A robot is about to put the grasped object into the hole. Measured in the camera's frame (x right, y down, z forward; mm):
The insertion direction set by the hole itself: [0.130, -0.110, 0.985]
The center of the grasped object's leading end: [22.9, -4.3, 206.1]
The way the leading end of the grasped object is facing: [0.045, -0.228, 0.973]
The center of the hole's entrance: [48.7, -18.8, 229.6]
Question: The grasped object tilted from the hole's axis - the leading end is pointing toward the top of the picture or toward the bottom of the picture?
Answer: Up

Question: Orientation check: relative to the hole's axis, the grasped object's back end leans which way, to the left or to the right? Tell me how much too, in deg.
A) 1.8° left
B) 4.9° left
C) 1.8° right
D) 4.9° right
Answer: D

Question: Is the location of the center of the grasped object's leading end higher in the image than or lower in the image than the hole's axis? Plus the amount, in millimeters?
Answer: Lower, 12 mm

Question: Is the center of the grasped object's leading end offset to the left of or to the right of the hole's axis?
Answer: Left
